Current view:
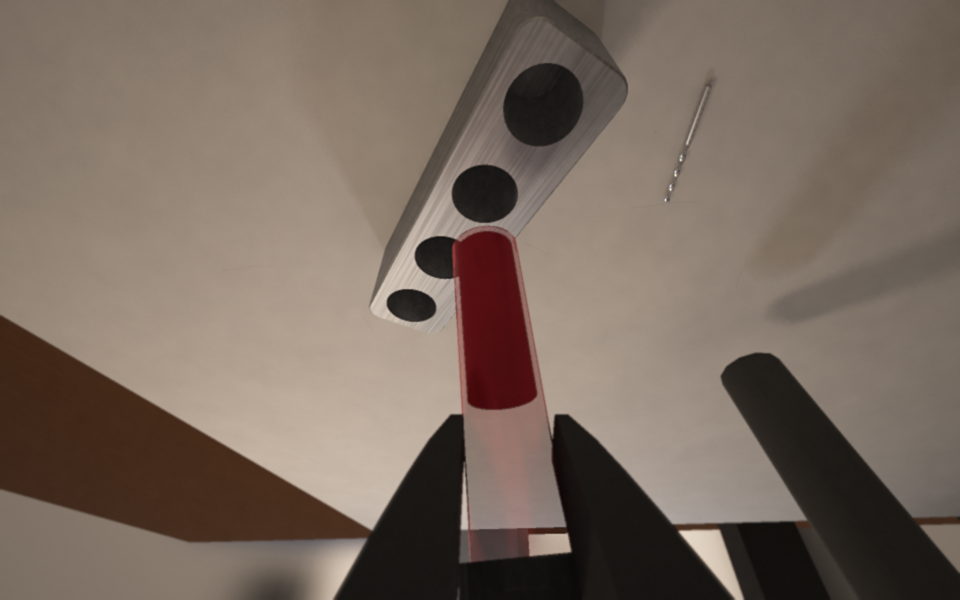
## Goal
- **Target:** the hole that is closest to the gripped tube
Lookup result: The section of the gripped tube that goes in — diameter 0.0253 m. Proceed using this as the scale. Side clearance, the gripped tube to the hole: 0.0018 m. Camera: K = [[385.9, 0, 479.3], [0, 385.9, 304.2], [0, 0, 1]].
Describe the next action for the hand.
Swing the gripped tube's back end 6° to the left and 8° nearer to the camera, pivoting on its tip. Shift the gripped tube 4 mm nearer to the camera. Then push it straight in.
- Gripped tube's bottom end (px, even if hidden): (484, 247)
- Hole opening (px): (484, 195)
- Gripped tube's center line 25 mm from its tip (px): (490, 299)
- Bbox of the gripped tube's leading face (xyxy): [455, 226, 513, 265]
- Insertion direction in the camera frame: [0.02, -0.74, 0.67]
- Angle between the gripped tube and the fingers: 37°
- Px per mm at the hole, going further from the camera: 2.0
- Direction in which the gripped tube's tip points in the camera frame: [-0.08, -0.83, 0.55]
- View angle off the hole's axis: 32°
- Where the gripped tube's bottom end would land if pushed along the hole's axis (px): (485, 204)
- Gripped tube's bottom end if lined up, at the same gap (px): (484, 238)
